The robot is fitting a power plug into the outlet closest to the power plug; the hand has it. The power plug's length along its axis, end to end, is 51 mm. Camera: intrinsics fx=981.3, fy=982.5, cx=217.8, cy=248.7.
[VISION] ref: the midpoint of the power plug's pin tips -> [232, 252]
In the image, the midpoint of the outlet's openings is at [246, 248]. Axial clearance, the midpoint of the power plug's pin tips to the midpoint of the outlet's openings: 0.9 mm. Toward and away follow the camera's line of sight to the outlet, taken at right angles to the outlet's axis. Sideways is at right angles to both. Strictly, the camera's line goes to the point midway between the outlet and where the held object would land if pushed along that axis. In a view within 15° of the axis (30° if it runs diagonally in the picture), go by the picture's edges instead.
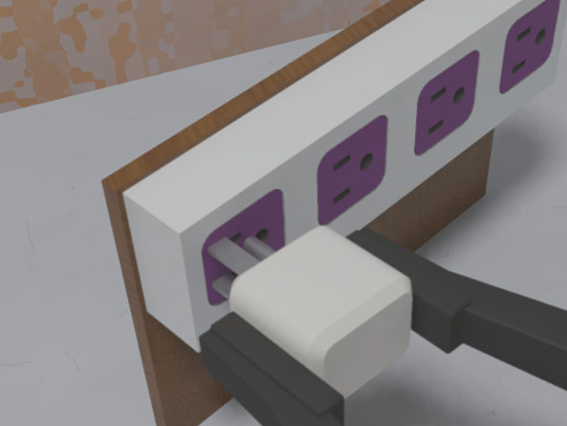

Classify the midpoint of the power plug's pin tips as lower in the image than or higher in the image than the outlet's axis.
Lower
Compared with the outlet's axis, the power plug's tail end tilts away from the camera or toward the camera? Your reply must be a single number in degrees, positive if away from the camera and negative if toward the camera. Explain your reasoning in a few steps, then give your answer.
Tip at [232, 252]
50 mm back along its center line: [365, 348]
If it were straight, that would be at [371, 350]
The difference has a component of 5.9 px toward the camera
At about 1.71 px/mm, that's 5.9 / 1.71 = 3.5 mm
Its tail end leans asin(3.5 / 50) = 4° that way, so its tip points away from the camera
Final answer: -4
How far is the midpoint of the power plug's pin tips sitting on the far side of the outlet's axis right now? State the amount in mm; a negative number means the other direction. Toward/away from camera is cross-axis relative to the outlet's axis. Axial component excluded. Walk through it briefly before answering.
Tip at [232, 252], outlet at [246, 248]
Gap along the axis ≈ 0.9 mm
Pushed straight in, it lands at [230, 251]
Its miss has a component of 11.3 px toward the camera
Scale that way ≈ 2.0 px/mm
Offset = 11.3 / 2.0 = 5.6 mm
Final answer: -5.6
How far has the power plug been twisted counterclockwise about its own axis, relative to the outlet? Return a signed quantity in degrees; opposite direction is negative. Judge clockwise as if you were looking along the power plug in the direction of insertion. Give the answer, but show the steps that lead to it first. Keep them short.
Across its tip, its midline runs from [209, 267] to [254, 238]
Matched to the outlet, that would run from [209, 268] to [254, 238]
So it's rolled about 2° clockwise
Final answer: -2
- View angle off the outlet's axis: 57 deg
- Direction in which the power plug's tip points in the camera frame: [-0.63, -0.46, 0.62]
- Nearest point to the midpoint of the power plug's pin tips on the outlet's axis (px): [248, 249]
